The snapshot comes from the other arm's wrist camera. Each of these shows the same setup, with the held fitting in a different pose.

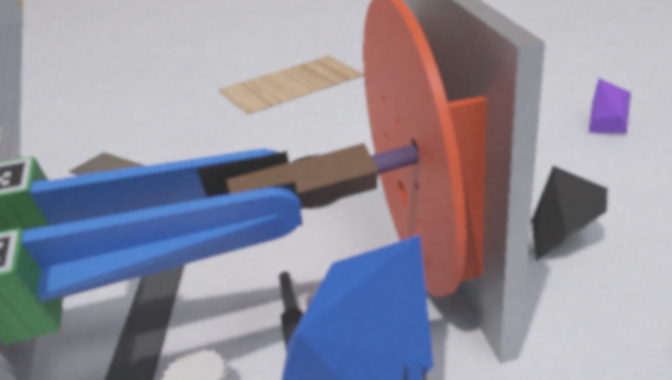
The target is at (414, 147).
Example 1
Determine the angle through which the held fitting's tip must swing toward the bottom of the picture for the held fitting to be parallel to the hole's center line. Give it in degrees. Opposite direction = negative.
3
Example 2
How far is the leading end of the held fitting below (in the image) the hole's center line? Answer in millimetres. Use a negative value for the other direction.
2.4
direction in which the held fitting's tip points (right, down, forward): [0.91, -0.27, 0.33]

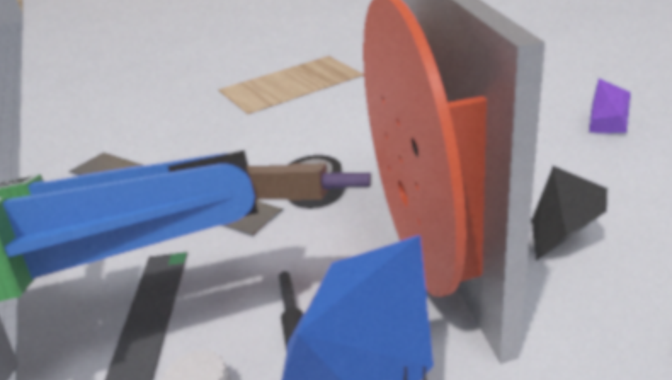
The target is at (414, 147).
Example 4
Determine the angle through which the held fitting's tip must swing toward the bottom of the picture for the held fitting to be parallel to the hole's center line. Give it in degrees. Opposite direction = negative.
-11
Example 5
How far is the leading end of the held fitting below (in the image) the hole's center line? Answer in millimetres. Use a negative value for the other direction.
9.1
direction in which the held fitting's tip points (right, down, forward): [1.00, -0.02, -0.06]
